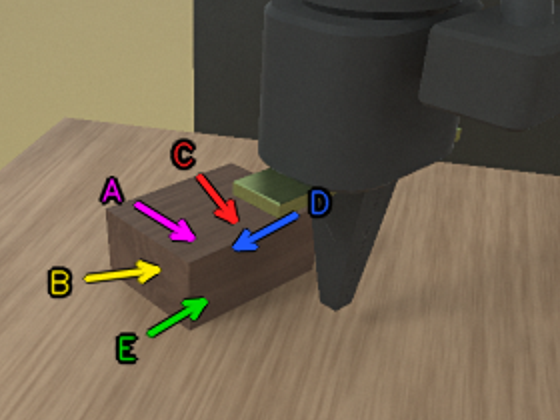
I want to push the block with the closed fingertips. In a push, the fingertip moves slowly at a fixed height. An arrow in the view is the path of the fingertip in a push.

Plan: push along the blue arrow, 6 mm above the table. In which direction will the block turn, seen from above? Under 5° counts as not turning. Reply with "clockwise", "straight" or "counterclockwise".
straight

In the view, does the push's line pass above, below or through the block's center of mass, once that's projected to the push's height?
Through it

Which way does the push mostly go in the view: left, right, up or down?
left

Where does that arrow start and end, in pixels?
From (295, 215) to (236, 247)
